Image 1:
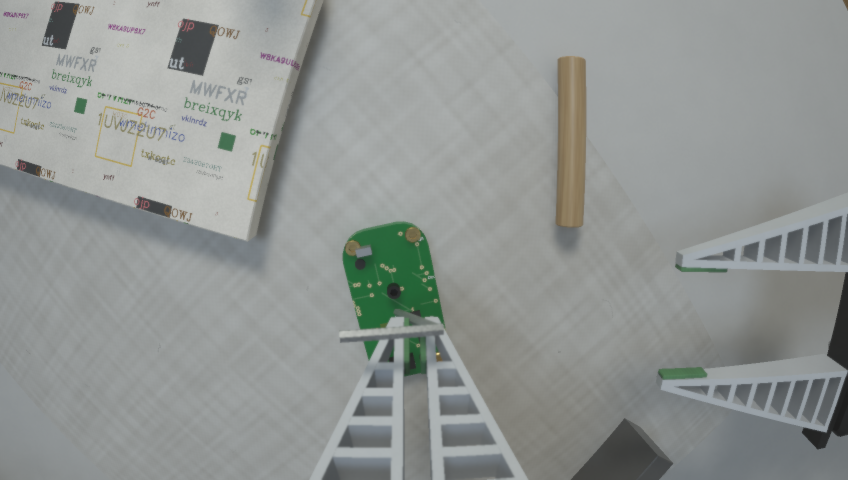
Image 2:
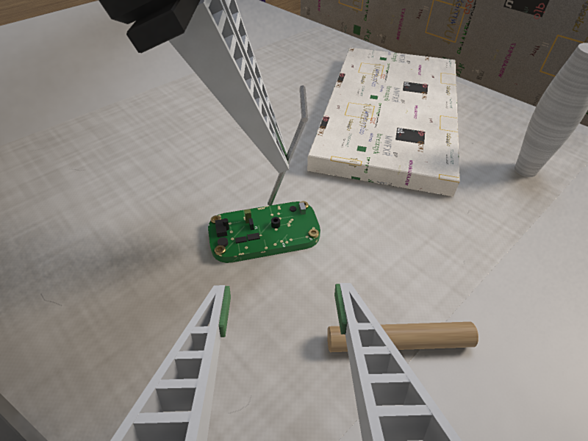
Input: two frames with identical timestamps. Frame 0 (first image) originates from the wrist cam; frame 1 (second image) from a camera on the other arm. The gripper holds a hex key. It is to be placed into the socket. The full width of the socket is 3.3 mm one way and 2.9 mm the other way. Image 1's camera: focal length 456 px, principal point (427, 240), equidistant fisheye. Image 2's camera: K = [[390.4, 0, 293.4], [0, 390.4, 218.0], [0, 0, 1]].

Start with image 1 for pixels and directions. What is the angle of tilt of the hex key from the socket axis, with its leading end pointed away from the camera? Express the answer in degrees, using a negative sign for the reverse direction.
+15.9
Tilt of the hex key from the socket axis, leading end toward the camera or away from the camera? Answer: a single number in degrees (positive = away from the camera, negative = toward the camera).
+15.9
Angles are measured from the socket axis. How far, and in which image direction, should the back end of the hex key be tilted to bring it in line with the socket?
7.6° to the left
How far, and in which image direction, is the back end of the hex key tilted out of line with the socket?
7.6° to the right
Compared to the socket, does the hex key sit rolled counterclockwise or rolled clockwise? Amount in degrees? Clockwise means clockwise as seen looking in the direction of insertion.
Hard to tell from this view: somewhere between 26.0° clockwise and 7.0° counterclockwise. I'd look again from closer, or from another side.
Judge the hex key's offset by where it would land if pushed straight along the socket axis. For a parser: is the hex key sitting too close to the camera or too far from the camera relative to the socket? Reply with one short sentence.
It is too far from the camera.
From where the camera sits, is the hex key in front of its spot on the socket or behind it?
behind
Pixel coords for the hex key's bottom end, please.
(397, 312)
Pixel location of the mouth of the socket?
(394, 292)
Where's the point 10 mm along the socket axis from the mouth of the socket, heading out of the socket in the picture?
(395, 300)
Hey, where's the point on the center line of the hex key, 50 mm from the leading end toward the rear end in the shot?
(424, 324)
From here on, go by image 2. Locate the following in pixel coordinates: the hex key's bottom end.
(269, 204)
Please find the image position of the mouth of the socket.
(275, 220)
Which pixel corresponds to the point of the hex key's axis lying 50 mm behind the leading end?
(295, 141)
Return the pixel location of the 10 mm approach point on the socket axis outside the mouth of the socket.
(275, 208)
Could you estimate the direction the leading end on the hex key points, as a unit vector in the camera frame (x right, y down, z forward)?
[-0.29, 0.58, 0.76]
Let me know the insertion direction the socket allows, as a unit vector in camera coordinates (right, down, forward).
[-0.01, 0.68, 0.73]
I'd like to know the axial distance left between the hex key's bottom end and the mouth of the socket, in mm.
14.6 mm
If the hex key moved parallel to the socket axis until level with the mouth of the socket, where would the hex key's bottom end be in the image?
(270, 221)
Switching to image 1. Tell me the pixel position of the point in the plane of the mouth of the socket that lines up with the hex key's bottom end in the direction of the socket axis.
(395, 299)
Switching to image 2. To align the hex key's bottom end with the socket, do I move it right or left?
Right
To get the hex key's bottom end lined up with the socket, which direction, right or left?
Right
